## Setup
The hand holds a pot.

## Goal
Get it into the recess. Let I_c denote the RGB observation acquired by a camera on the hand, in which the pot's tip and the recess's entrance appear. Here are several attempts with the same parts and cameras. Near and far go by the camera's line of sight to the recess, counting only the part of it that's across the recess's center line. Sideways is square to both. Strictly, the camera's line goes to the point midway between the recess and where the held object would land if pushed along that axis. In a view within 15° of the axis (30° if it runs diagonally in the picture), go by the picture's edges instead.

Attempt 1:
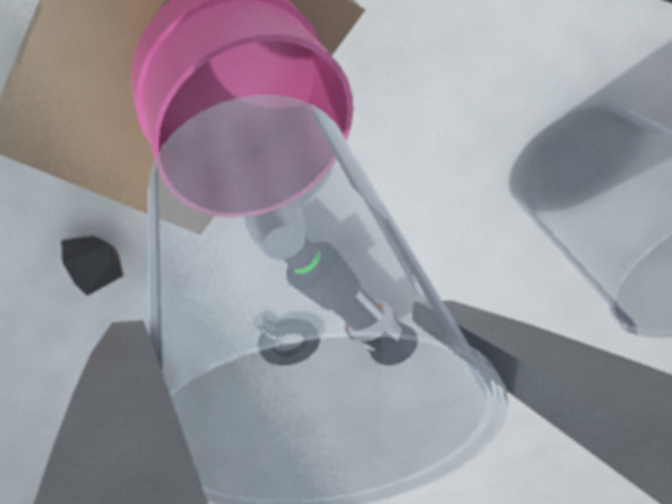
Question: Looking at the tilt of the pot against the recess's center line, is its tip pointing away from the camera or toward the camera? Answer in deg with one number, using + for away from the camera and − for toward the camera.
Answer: -4

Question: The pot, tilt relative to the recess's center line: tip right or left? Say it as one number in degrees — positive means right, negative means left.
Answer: 6
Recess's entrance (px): (251, 135)
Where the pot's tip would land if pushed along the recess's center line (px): (225, 139)

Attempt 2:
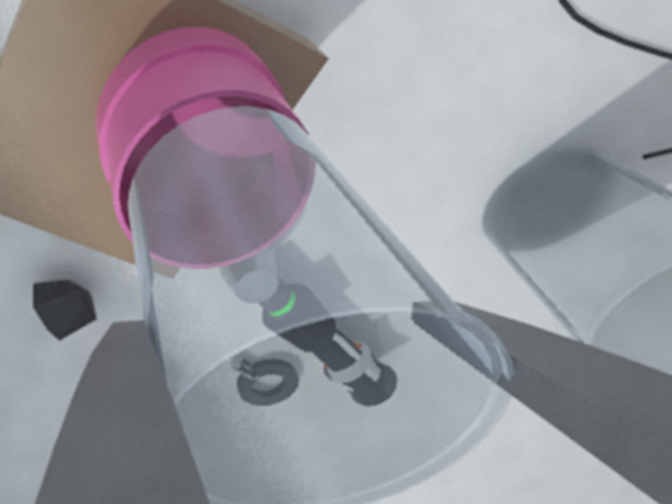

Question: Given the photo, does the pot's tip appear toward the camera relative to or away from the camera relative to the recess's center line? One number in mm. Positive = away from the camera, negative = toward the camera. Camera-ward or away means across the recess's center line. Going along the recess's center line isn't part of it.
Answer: -4.0

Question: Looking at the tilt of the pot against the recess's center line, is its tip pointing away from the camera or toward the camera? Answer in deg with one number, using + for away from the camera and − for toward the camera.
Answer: -4
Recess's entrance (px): (213, 188)
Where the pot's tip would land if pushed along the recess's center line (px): (213, 175)

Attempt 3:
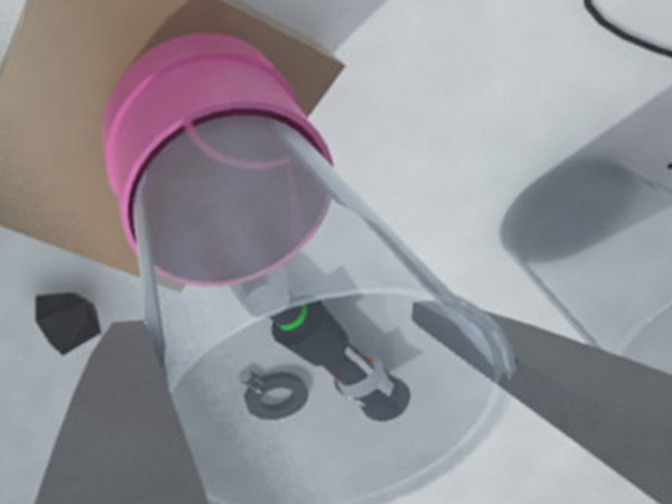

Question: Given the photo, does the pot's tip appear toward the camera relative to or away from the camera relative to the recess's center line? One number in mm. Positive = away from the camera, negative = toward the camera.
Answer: 0.0

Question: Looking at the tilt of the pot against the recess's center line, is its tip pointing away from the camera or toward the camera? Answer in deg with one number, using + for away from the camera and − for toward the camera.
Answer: 0

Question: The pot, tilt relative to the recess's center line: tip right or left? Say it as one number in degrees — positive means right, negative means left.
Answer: 0
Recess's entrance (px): (226, 203)
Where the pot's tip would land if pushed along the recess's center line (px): (226, 203)

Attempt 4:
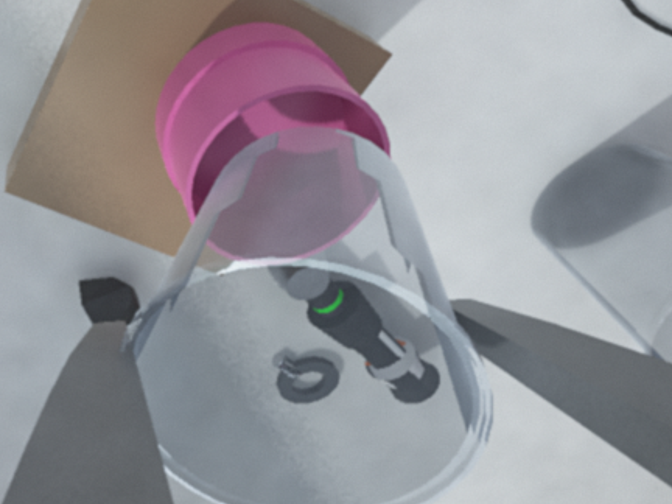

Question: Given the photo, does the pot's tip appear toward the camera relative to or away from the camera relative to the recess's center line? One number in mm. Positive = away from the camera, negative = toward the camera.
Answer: 2.5

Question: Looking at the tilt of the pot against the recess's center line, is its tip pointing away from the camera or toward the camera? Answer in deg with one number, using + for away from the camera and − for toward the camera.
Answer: 16

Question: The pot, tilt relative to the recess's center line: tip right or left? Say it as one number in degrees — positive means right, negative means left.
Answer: 14
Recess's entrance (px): (286, 183)
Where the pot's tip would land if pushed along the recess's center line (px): (286, 191)

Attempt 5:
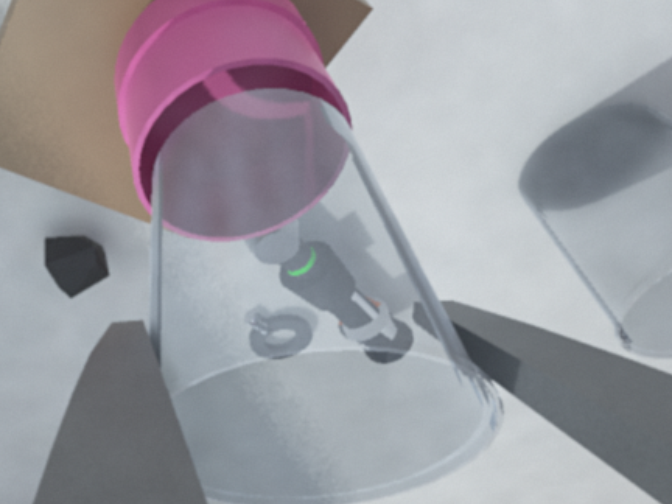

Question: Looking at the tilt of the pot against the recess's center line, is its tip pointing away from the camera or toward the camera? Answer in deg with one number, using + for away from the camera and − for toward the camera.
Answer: -2

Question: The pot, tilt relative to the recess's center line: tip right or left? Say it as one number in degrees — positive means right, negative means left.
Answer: 5
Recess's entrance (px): (239, 161)
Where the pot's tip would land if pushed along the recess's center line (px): (245, 160)

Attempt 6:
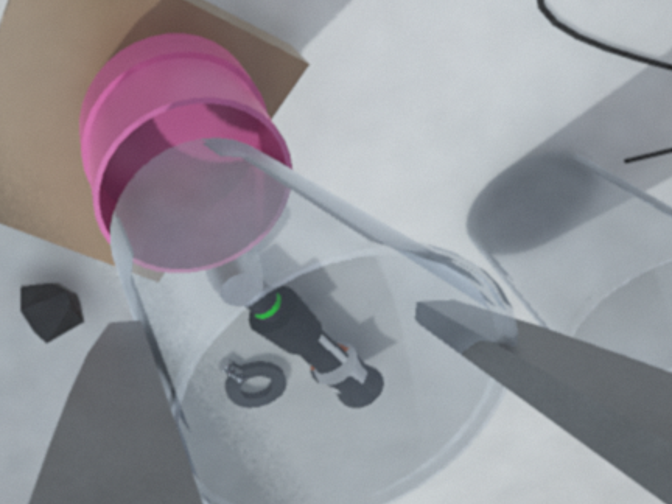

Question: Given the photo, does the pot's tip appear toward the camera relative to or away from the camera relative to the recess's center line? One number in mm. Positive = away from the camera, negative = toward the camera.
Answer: 3.8

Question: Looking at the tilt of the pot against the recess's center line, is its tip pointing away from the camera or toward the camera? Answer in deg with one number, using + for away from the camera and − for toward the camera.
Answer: 5

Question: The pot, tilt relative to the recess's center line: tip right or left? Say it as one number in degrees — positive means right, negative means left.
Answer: -9
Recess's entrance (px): (191, 193)
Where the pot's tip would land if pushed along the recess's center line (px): (191, 205)

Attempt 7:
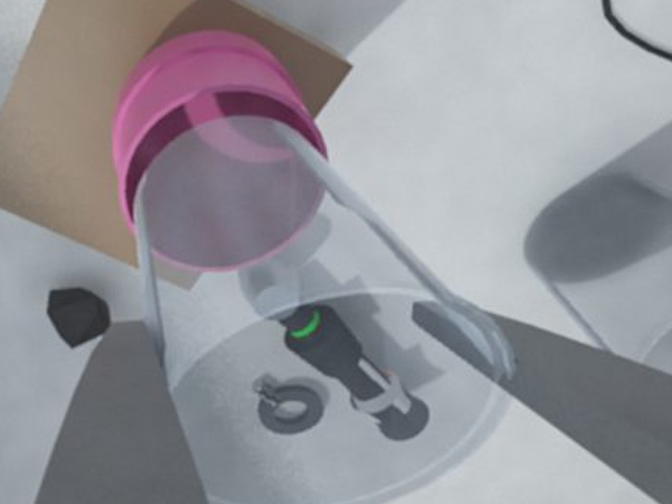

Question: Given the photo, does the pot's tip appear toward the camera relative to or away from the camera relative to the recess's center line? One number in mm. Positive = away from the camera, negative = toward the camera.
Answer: 1.7

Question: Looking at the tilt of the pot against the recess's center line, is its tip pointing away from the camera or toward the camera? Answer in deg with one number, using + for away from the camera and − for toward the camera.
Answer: -5

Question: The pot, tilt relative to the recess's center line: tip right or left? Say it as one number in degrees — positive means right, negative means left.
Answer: -3
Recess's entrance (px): (221, 187)
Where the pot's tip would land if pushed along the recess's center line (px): (222, 192)

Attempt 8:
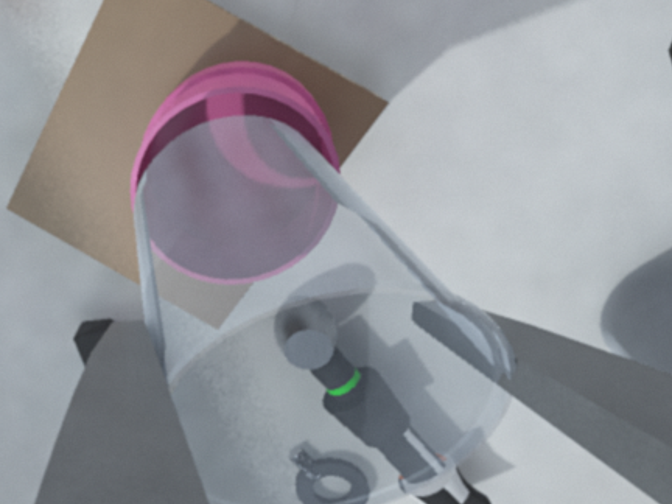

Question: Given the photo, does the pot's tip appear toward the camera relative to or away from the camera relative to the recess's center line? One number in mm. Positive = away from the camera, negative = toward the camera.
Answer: 1.2

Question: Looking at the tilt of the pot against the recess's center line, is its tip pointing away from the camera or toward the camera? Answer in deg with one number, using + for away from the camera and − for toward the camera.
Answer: -14

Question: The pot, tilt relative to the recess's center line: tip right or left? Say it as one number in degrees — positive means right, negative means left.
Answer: -15
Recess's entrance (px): (230, 192)
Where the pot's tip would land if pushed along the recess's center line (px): (227, 195)
